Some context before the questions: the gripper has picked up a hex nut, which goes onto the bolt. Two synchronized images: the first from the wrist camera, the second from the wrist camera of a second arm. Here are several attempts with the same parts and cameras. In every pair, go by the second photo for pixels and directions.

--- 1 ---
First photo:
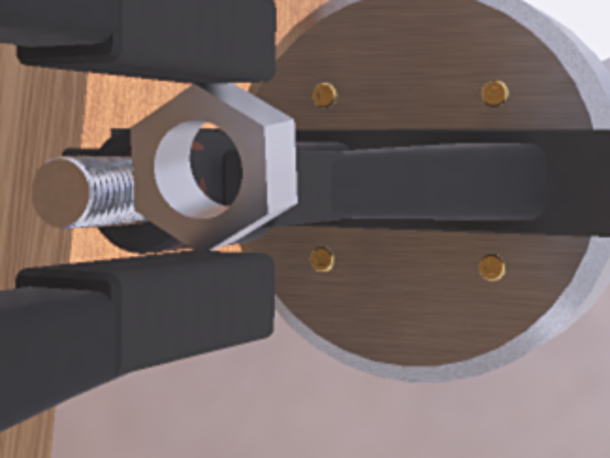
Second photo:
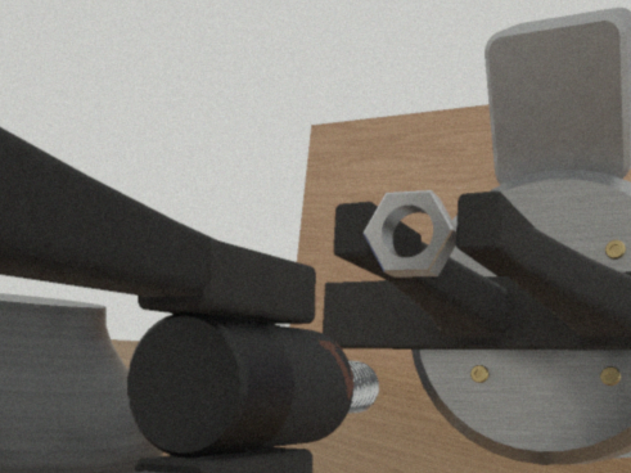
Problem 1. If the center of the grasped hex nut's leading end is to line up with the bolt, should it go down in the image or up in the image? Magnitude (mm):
down, 25 mm
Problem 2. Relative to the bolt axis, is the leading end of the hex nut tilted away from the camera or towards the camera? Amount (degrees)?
towards, 7°
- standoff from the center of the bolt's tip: 11 mm

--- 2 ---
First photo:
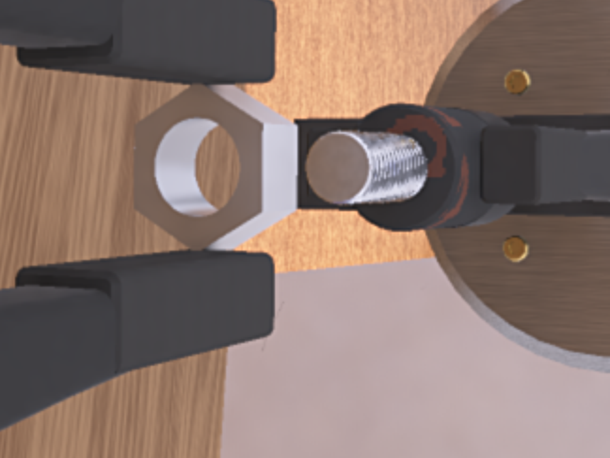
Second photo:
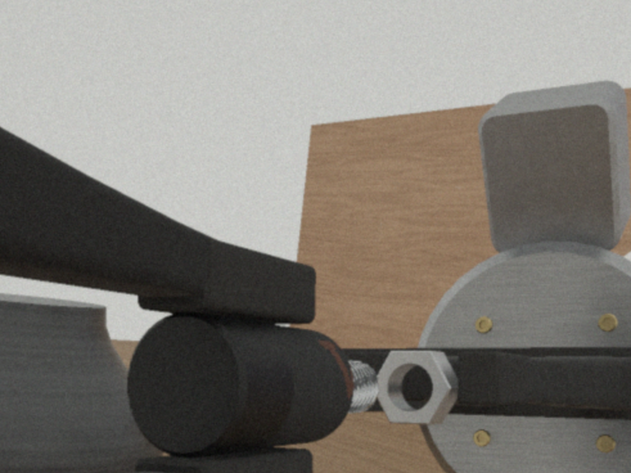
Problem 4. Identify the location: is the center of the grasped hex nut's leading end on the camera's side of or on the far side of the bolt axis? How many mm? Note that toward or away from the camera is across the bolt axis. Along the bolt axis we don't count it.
0 mm
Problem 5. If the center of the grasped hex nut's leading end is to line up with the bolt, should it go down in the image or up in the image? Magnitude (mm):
0 mm
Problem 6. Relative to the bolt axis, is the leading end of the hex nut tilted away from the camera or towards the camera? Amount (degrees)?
0°
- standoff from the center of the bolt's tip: 23 mm
